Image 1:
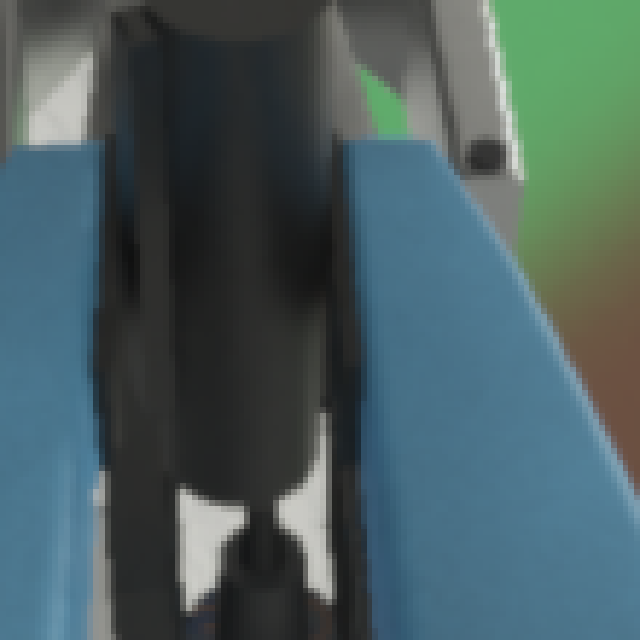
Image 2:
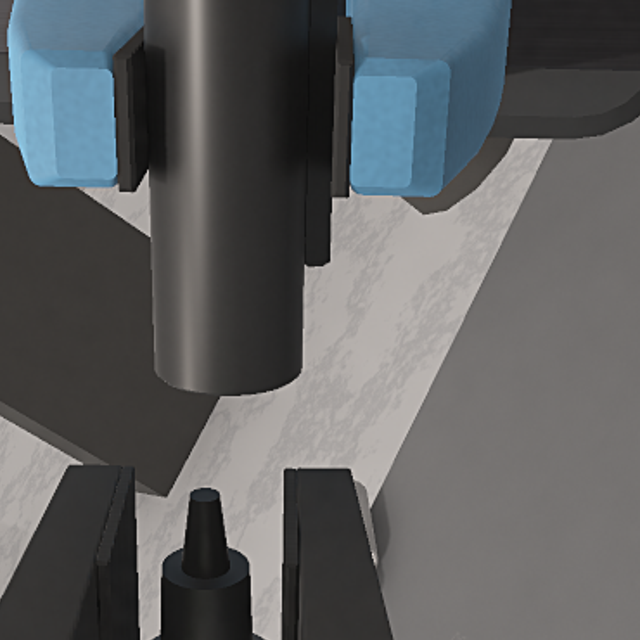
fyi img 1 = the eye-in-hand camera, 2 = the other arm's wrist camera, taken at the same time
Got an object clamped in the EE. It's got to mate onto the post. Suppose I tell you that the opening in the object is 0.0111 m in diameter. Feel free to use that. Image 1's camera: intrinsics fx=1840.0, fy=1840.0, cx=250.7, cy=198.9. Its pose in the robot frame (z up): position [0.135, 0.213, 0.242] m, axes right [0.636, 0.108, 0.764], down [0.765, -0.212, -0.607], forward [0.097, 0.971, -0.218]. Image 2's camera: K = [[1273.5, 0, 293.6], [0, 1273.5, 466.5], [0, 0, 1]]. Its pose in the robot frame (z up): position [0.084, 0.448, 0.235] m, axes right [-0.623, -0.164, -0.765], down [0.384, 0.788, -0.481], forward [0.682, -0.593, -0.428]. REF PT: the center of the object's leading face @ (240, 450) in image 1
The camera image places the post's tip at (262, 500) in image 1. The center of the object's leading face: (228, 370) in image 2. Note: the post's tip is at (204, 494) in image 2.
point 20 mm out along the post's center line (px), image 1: (262, 349)
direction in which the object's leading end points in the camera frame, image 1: [0.00, 0.76, 0.65]
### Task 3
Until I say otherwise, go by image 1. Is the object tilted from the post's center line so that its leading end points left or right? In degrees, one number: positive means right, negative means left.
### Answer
0
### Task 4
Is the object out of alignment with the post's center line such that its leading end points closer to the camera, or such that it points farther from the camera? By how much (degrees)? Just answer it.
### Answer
farther, 1°
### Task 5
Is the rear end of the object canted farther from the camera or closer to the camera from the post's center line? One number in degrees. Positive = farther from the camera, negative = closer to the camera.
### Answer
-1
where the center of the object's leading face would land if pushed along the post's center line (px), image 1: (241, 535)
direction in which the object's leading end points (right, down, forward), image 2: [-0.02, 0.91, 0.42]
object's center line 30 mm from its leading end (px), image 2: (226, 44)
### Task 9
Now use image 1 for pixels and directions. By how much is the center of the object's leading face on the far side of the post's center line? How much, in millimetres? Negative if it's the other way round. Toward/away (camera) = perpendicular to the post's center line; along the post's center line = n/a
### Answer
-4.2
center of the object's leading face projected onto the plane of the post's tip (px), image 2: (229, 475)
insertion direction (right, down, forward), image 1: [0.00, 0.78, 0.63]
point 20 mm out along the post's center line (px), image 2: (202, 299)
